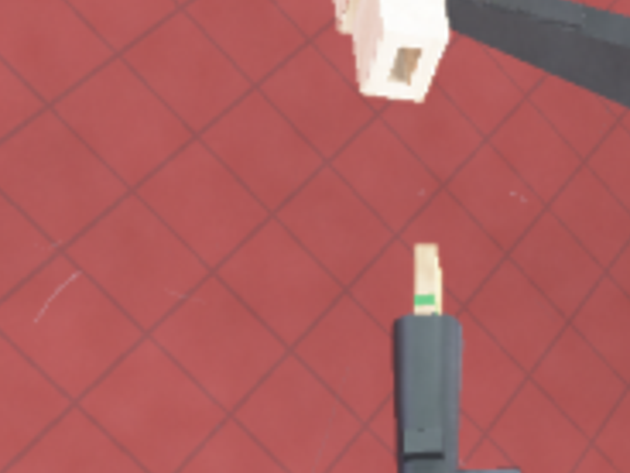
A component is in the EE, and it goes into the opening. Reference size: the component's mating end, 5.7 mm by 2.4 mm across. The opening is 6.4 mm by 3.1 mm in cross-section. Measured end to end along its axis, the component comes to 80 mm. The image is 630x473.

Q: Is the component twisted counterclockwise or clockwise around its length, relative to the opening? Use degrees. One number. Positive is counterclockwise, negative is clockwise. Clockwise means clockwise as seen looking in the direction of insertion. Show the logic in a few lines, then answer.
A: Across its tip, its midline runs from (417, 260) to (438, 259)
Matched to the opening, that would run from (418, 258) to (437, 262)
So it's rolled about 22° counterclockwise
Answer: 22
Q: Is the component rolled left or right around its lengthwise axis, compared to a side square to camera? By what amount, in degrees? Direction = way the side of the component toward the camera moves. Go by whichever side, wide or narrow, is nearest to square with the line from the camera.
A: left, 5°
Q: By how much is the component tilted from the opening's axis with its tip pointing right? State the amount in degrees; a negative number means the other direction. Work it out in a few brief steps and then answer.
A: Tip at (427, 260)
20 mm back along its center line: (427, 401)
If it were straight, that would be at (448, 404)
The difference has a component of 20.0 px left
At about 8.84 px/mm, that's 20.0 / 8.84 = 2.3 mm
Its rear end leans asin(2.3 / 20) = 7° that way, so its tip points right
Answer: 7
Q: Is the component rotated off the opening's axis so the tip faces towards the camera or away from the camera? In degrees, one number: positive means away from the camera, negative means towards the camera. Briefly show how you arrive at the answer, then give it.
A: If it were straight, the component would be seen about 54° from end-on
It's seen about 51° from end-on
Its rear end leans 54 - 51 = 3° towards the camera, so its tip points away from the camera
Answer: 3
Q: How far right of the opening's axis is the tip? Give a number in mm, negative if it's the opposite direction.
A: -0.4
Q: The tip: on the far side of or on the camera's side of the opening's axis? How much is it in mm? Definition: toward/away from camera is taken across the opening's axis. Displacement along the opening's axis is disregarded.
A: far side, 1.2 mm
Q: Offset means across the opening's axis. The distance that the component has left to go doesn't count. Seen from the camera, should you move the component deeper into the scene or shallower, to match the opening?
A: Shallower
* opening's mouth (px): (403, 67)
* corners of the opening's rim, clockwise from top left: (399, 46), (422, 50), (408, 86), (385, 83)
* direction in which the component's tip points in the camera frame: [-0.01, -0.88, 0.47]
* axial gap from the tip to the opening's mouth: 29.2 mm
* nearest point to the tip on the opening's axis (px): (430, 253)
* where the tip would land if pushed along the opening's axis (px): (401, 74)
